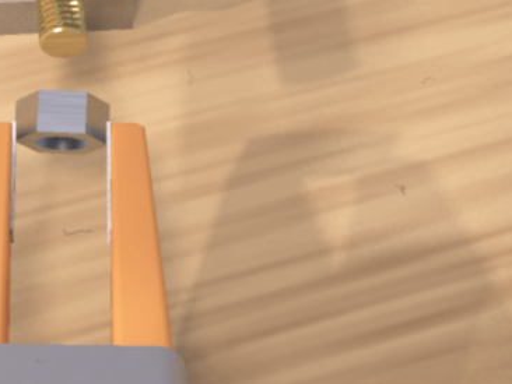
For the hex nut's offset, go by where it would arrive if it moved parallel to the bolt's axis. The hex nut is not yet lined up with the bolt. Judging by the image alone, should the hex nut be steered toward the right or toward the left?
Toward the right

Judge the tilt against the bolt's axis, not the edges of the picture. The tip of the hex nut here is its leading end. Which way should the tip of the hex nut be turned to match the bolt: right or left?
Left

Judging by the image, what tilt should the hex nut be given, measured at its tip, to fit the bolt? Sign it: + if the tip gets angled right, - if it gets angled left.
-7°

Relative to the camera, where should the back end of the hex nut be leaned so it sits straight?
Toward the camera

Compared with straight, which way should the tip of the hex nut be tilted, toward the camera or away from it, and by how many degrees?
Away from the camera, 20°
